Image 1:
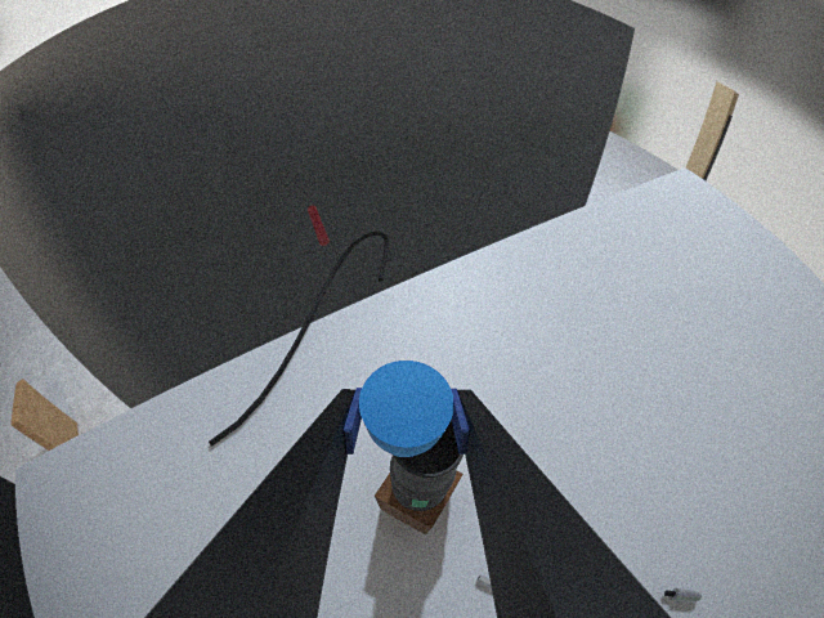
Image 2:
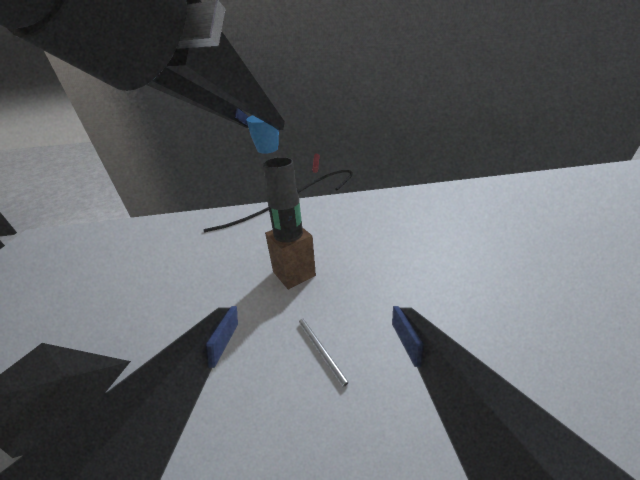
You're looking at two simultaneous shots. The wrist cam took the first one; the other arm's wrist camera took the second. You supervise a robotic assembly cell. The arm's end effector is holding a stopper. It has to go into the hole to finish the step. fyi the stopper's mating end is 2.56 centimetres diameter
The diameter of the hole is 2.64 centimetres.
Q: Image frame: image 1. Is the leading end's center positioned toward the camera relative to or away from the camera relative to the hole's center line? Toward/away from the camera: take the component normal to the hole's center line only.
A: Toward

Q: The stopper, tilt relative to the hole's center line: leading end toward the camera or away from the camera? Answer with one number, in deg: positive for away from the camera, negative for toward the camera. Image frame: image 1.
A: 3.7

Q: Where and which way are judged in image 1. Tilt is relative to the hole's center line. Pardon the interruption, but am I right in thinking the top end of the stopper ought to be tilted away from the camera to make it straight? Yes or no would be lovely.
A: Yes

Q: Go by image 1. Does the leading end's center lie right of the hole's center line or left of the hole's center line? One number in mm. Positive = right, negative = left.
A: -9

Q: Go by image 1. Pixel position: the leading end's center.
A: x=404, y=431

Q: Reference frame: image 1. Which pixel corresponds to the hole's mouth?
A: x=428, y=441

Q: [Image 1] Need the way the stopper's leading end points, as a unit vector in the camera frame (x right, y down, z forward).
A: [-0.04, 0.61, 0.79]

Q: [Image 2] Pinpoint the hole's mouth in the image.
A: x=277, y=162

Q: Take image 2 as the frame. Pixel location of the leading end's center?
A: x=267, y=149

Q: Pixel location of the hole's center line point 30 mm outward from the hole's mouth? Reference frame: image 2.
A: x=273, y=129

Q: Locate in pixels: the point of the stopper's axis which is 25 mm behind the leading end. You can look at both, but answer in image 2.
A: x=262, y=122

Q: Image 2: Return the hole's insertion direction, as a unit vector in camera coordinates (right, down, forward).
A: [0.05, 0.81, 0.58]

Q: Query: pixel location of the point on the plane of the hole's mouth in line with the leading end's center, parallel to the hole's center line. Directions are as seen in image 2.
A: x=269, y=161

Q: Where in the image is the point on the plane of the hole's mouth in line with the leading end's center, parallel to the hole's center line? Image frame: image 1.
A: x=404, y=441

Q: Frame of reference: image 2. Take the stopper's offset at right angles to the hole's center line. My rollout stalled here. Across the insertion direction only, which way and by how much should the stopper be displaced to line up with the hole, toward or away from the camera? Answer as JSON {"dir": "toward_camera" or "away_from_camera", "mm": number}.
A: {"dir": "toward_camera", "mm": 5}

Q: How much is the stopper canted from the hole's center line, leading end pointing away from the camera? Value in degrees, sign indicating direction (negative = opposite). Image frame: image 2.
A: 3.7
